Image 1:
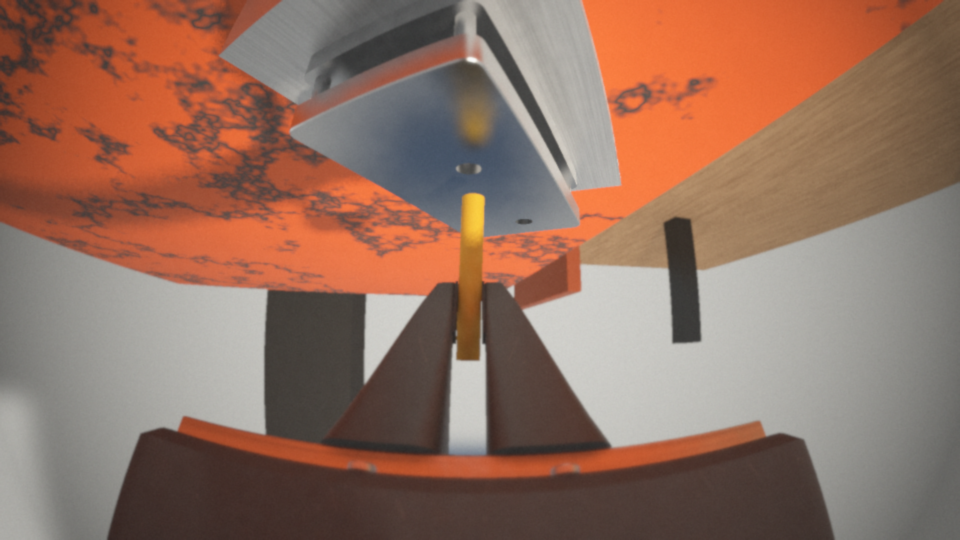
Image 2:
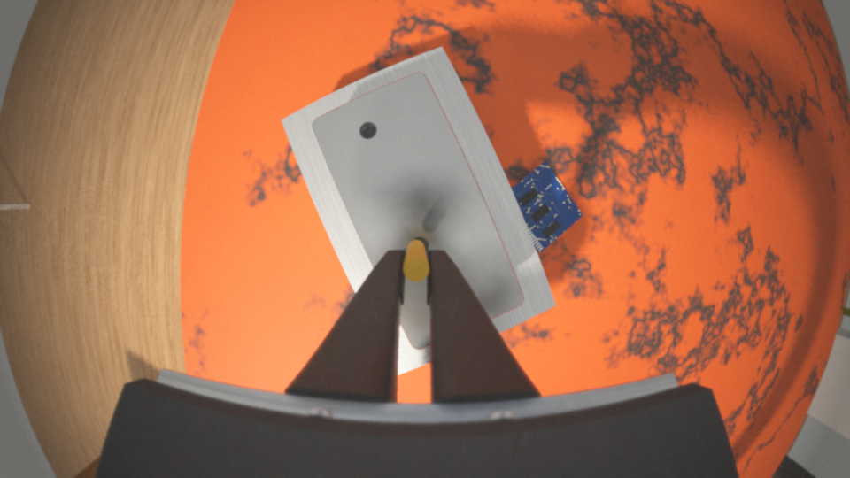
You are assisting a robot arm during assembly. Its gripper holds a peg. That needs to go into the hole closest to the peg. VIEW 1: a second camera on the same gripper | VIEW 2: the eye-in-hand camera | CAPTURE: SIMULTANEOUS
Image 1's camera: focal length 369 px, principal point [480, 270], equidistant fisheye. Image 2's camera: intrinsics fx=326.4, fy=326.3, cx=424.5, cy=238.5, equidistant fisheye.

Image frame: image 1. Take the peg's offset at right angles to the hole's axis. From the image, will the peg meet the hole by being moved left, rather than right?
Yes
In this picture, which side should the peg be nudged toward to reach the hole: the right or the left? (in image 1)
It should be nudged toward the left.
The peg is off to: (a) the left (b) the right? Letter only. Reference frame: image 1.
b
